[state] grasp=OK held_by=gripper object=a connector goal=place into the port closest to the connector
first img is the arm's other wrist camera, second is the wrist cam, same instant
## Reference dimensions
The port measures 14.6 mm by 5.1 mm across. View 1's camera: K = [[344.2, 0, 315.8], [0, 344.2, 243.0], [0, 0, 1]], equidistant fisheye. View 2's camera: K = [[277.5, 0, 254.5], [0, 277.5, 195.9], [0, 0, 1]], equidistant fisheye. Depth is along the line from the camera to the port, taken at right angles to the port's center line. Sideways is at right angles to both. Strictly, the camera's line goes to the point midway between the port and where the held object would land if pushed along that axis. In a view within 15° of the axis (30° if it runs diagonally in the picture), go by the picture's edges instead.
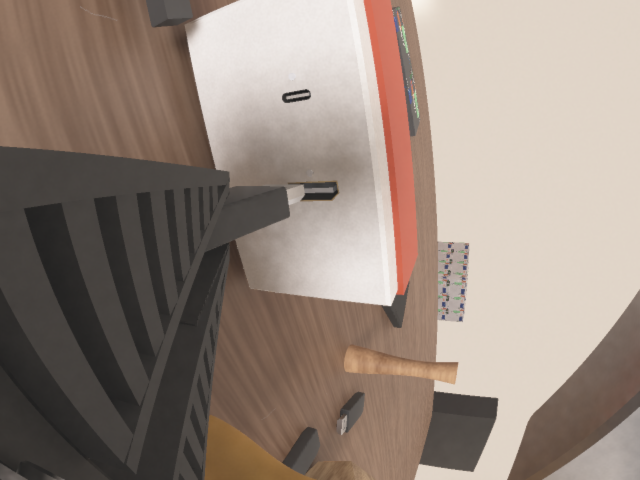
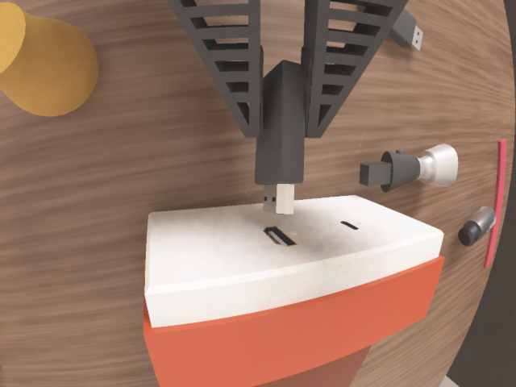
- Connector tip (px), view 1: (286, 192)
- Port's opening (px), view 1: (313, 191)
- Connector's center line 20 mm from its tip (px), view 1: (226, 212)
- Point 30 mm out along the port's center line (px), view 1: (253, 240)
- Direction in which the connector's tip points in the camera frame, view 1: [0.63, -0.33, 0.70]
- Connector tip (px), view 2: (275, 213)
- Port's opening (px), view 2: (277, 235)
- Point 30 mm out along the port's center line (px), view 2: (281, 130)
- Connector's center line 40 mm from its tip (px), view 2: (279, 89)
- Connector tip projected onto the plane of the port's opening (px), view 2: (275, 228)
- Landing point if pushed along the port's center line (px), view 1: (294, 186)
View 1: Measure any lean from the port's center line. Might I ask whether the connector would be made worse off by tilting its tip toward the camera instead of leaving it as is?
Yes
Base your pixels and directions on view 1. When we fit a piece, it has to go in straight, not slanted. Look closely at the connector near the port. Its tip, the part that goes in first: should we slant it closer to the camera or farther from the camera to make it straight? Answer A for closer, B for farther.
B
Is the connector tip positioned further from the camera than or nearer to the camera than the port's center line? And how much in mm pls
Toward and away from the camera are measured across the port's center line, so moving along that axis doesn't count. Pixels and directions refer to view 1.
Further, 4.1 mm
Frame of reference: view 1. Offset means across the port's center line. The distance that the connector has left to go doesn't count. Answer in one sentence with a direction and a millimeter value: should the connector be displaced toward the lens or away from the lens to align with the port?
It should be displaced 4.1 mm toward the lens.
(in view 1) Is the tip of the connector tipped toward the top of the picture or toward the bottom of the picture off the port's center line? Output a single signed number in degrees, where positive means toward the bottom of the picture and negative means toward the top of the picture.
13
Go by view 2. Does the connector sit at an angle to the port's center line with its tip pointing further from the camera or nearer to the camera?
Nearer
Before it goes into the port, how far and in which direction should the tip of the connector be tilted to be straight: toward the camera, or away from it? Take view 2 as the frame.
16° away from the camera
